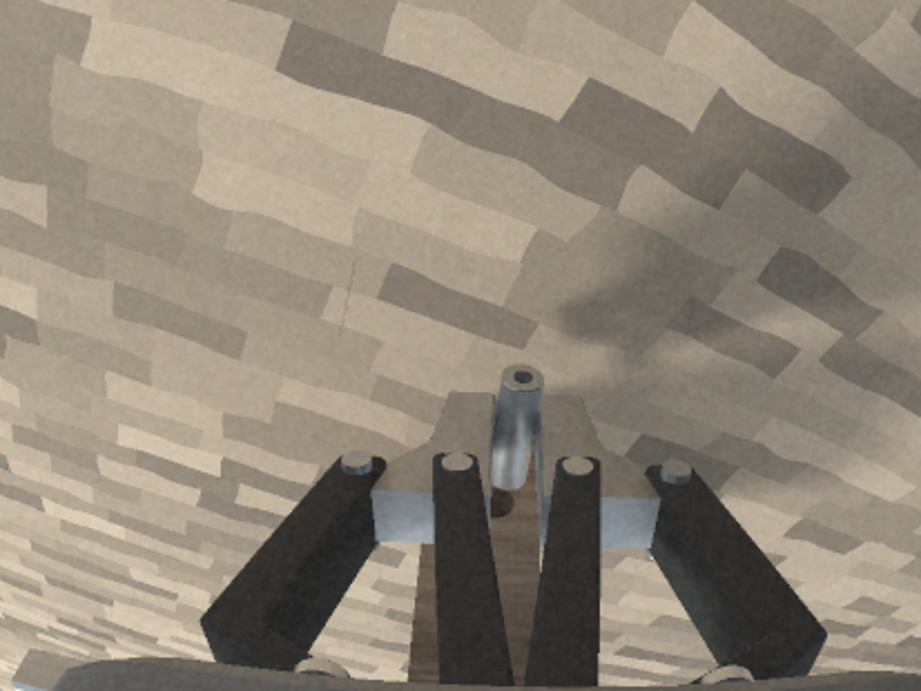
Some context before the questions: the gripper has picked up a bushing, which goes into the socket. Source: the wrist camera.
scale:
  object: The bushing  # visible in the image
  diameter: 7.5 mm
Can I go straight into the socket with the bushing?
No. Tilt the bushing's tail end 3.0° left and 4.4° closer to the camera, pivoting on its tip. Shift the bushing 2.1 mm left and 1.5 mm closer to the camera. Then slide it straight in.
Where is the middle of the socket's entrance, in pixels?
[494, 502]
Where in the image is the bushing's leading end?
[507, 475]
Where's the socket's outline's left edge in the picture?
[475, 500]
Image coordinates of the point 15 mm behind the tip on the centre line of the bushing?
[516, 420]
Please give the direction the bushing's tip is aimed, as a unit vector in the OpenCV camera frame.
[-0.10, 0.74, 0.67]
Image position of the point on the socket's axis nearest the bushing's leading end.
[496, 480]
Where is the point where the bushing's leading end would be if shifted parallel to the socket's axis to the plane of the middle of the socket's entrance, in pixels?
[505, 497]
